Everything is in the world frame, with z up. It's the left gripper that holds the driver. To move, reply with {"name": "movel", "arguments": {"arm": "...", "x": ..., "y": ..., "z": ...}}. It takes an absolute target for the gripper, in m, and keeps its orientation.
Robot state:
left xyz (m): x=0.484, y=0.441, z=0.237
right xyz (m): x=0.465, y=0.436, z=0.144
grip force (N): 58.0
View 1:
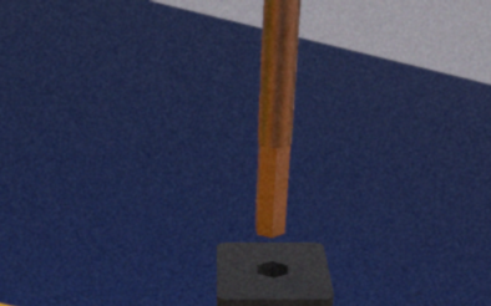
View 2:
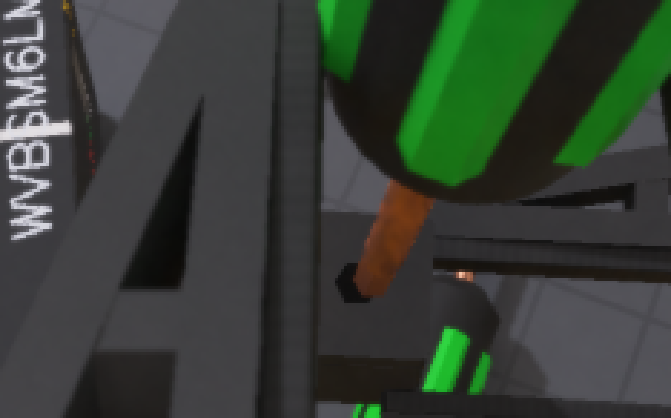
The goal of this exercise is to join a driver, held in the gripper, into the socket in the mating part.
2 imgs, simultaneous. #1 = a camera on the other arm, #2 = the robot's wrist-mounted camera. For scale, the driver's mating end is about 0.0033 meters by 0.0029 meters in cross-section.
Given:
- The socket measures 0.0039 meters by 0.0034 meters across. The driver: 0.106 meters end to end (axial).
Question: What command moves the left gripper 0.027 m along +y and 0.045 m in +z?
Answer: {"name": "movel", "arguments": {"arm": "left", "x": 0.484, "y": 0.468, "z": 0.282}}
